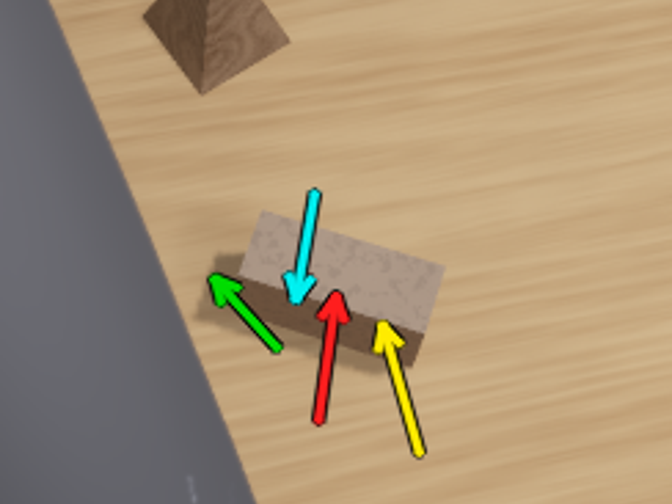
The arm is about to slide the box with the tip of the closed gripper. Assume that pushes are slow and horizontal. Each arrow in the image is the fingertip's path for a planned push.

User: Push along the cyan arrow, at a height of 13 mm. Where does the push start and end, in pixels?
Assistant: From [314, 193] to [296, 299]

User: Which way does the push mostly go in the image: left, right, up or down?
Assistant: down

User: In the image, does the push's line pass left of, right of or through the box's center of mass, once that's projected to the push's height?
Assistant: Left of it

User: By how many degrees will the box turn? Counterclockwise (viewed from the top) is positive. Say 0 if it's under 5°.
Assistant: 34
